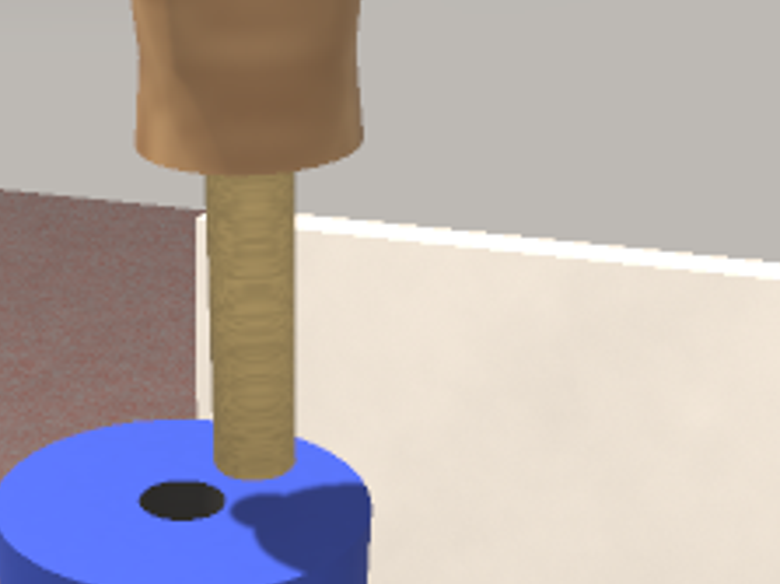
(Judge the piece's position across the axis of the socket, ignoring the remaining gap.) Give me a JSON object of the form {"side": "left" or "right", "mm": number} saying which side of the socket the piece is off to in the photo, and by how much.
{"side": "right", "mm": 3.4}

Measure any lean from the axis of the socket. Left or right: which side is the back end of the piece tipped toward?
Left

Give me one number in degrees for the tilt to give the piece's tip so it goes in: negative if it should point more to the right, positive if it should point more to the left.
+2°

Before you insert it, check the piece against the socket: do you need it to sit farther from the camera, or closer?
Farther

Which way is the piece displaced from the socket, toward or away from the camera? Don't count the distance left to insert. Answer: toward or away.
toward
